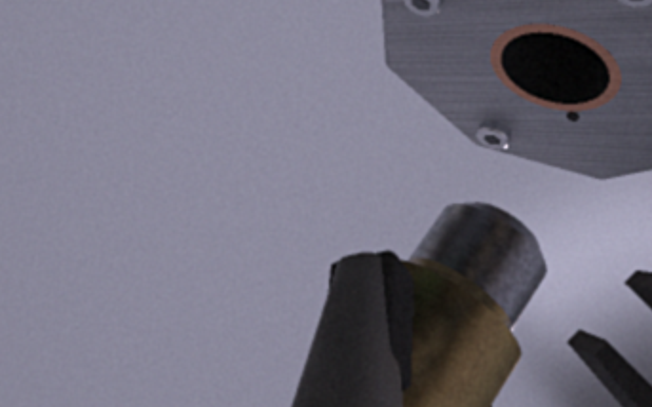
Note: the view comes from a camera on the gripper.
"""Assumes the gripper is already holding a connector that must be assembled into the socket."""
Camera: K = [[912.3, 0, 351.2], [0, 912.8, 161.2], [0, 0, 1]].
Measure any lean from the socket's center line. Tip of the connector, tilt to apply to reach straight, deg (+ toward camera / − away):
-3.3°
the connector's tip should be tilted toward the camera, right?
no
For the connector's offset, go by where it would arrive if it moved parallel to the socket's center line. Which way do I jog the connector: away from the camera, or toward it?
toward
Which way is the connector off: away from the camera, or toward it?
away
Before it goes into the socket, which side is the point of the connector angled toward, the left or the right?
It's angled toward the right.
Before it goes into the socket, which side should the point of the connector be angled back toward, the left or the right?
It should be angled back toward the left.
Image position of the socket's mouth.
(554, 69)
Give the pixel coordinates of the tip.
(502, 229)
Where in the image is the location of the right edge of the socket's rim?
(608, 86)
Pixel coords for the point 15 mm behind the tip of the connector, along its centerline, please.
(443, 317)
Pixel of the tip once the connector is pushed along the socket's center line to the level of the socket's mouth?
(555, 73)
